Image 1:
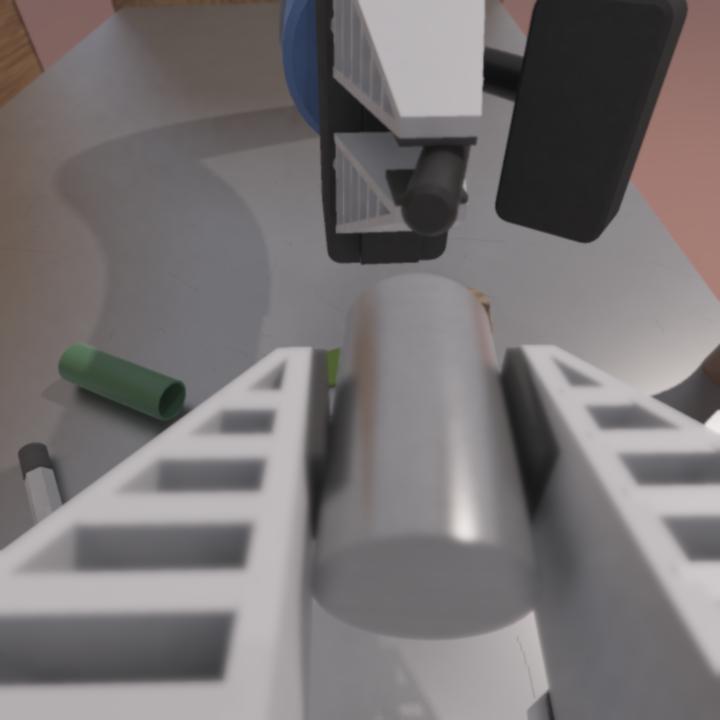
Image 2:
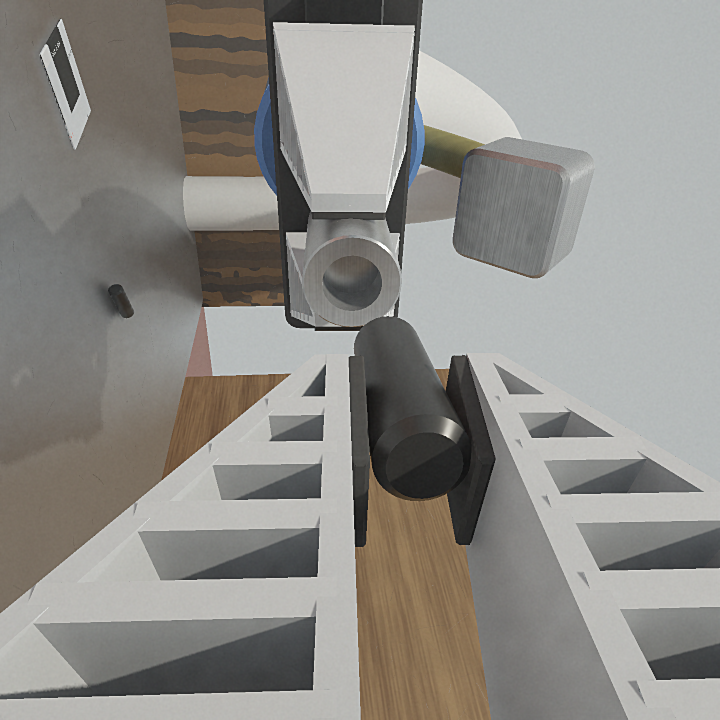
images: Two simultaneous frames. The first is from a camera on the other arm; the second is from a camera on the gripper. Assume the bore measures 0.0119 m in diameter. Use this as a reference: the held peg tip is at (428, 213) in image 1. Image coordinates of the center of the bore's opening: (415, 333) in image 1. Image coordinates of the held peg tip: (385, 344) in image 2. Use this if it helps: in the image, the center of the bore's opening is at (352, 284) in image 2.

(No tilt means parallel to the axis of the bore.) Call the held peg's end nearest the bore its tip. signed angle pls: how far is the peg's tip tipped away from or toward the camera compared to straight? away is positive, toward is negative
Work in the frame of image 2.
+10°
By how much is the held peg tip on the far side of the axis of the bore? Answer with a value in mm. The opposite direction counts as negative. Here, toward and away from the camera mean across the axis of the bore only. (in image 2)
-2
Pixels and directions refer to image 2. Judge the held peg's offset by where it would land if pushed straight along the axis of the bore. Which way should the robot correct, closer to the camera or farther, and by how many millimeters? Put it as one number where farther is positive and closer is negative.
+2 mm
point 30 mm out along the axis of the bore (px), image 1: (411, 228)
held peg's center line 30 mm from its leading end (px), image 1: (446, 148)
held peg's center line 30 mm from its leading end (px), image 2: (420, 453)
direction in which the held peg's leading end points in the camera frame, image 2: [-0.07, -0.37, 0.93]
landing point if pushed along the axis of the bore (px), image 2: (372, 272)
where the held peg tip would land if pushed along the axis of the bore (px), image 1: (436, 310)
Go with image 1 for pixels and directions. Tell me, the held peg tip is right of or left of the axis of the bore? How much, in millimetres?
right, 3 mm
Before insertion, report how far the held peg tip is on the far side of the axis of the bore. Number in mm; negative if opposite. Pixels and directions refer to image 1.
-4
